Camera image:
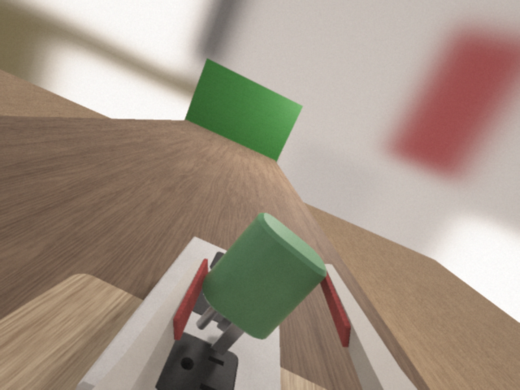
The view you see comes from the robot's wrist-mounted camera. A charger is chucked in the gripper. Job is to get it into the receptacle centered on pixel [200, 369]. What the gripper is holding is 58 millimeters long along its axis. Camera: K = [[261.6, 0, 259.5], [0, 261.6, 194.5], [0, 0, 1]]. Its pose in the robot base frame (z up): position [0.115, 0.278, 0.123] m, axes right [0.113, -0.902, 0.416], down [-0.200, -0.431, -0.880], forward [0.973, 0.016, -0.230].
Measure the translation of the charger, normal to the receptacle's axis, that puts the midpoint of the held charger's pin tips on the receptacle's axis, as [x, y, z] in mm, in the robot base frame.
[-14.9, -2.3, 0.0]
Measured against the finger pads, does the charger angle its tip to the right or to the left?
left
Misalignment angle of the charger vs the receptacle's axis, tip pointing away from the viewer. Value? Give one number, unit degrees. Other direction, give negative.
-4.9
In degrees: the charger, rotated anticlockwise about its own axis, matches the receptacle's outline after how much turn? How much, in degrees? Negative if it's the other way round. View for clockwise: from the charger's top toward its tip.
-0.9
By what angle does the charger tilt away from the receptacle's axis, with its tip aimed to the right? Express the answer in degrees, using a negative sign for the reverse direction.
-14.3
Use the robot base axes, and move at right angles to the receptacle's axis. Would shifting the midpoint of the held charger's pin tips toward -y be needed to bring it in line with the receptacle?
yes
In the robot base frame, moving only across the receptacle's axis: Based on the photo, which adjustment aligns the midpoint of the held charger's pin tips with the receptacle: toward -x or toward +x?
-x
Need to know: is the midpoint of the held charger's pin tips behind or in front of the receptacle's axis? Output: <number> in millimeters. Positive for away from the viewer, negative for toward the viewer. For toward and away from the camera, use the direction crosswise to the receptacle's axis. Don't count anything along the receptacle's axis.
15
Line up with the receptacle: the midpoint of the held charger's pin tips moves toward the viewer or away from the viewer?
toward
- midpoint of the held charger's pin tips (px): [210, 333]
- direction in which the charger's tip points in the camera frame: [-0.64, 0.75, 0.16]
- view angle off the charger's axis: 53.6°
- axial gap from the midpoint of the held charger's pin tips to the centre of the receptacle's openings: 3 mm
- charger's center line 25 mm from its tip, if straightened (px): [231, 289]
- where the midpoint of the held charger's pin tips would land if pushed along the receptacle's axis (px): [207, 339]
